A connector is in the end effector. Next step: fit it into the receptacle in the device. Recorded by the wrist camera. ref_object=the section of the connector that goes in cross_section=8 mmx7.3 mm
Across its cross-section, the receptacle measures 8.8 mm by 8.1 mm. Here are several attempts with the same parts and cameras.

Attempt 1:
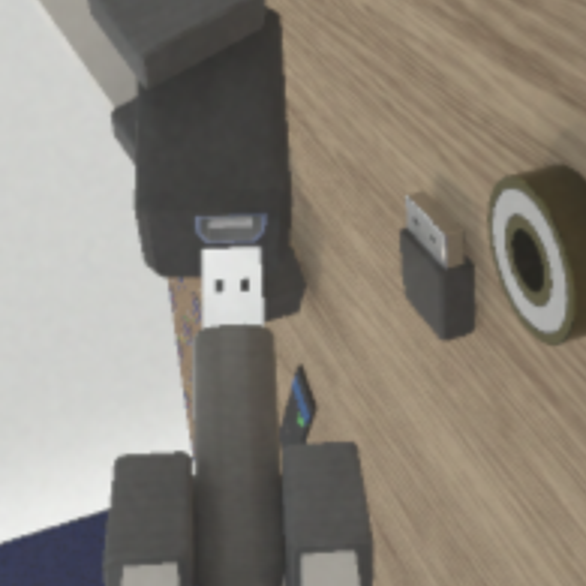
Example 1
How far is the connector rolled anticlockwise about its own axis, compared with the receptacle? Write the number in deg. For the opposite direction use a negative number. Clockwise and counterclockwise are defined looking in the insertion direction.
0

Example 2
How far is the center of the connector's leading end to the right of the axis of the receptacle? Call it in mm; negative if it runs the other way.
0

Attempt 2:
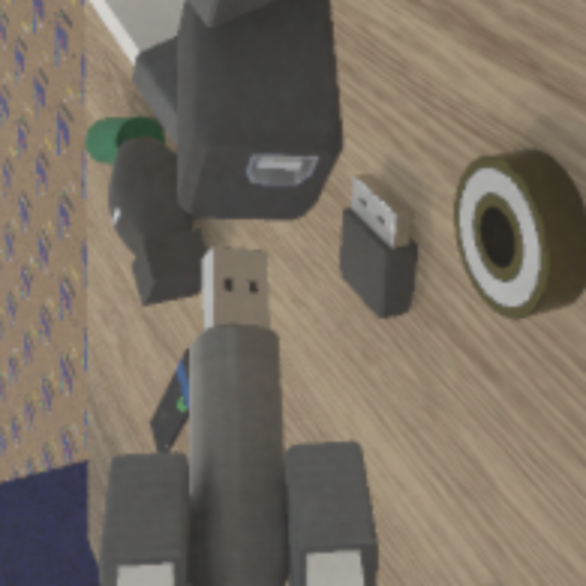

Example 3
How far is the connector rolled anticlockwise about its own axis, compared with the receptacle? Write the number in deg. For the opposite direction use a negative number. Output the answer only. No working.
-10

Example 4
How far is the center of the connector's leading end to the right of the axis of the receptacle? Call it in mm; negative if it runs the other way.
-8

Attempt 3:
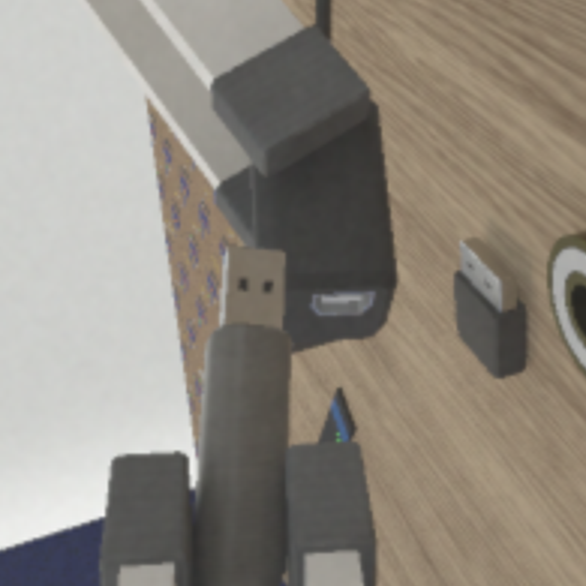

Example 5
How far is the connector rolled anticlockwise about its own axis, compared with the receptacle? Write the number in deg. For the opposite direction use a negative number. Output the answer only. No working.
-11

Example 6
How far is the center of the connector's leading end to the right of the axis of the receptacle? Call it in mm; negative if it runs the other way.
-13

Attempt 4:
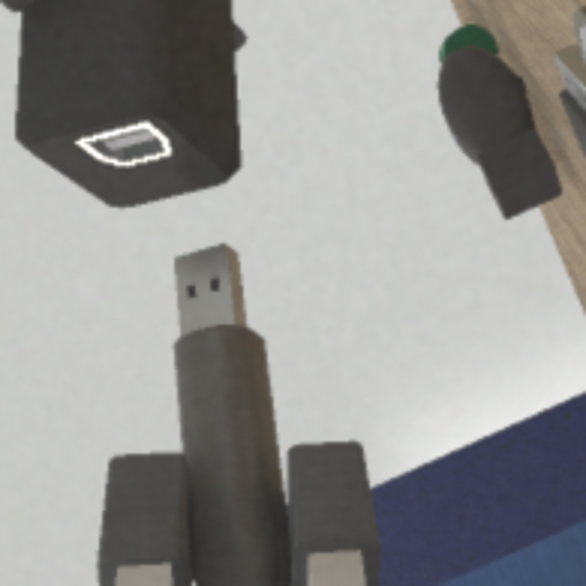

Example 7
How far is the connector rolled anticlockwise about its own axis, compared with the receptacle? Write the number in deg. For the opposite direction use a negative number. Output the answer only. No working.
0

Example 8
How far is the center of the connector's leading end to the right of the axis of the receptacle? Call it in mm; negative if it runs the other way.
10
